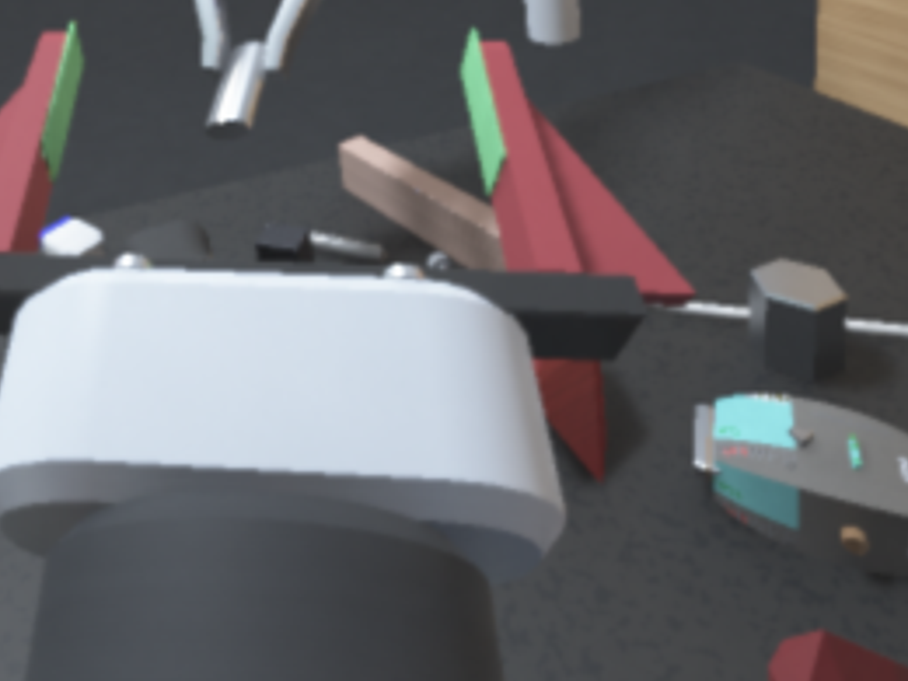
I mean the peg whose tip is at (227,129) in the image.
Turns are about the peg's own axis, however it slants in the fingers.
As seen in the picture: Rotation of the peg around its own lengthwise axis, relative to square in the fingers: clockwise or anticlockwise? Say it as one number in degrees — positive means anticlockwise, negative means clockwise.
23
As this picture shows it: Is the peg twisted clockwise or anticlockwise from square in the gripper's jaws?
Anticlockwise
